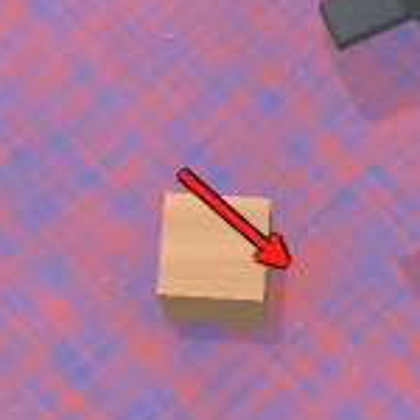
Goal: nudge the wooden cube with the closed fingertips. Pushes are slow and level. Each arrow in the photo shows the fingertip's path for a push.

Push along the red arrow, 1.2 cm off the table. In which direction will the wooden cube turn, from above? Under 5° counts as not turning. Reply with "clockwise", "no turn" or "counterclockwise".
clockwise
